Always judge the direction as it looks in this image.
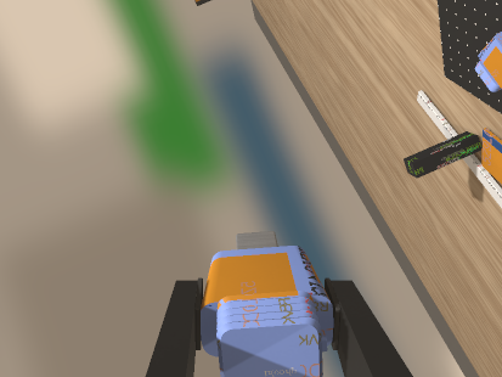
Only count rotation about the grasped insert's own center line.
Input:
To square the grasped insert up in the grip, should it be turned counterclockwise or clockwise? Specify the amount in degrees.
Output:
Clockwise, 5 degrees

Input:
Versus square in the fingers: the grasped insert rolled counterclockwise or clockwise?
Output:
Counterclockwise
